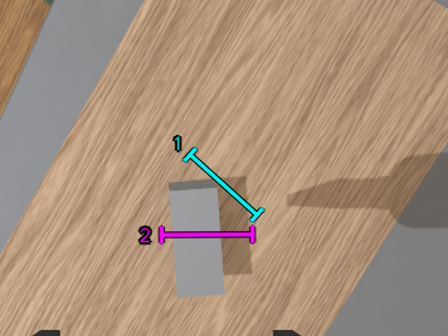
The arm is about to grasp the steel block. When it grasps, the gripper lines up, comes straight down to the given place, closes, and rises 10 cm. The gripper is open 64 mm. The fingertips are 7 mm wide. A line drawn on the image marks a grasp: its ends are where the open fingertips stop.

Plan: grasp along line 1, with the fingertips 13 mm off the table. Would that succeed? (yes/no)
no
